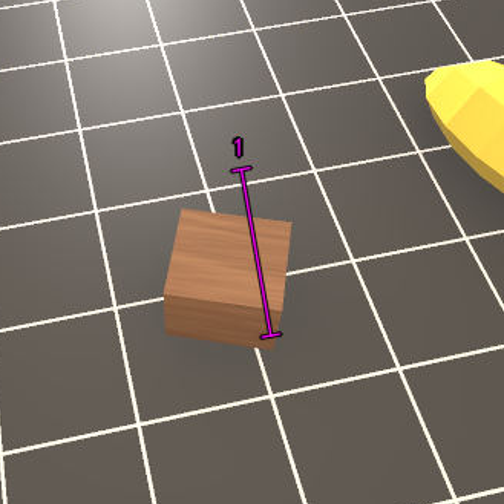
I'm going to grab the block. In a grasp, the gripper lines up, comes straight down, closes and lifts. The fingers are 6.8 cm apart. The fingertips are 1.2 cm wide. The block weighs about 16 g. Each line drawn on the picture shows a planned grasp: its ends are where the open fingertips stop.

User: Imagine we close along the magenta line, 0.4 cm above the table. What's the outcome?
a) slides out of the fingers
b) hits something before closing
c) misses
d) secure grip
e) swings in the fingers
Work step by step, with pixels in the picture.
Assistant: Open fingertips: (241, 169) and (270, 335)
Way in: a finger hits the block at (282, 311).
Answer: b
